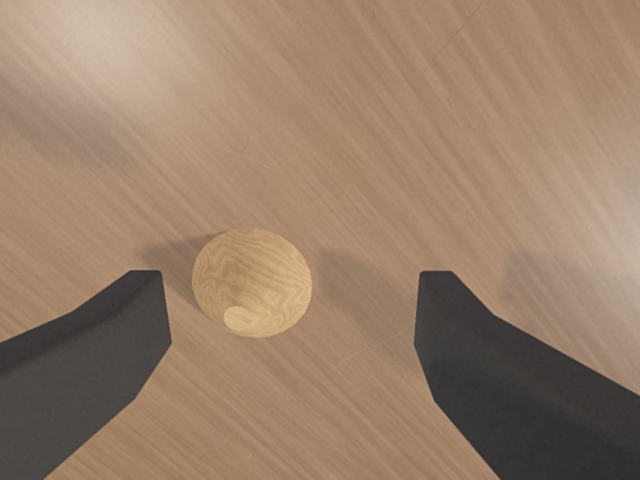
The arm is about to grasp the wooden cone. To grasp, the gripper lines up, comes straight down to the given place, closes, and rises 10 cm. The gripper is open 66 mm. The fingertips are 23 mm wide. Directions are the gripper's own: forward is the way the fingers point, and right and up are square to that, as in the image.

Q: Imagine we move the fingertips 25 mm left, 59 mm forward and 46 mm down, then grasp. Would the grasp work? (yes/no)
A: no
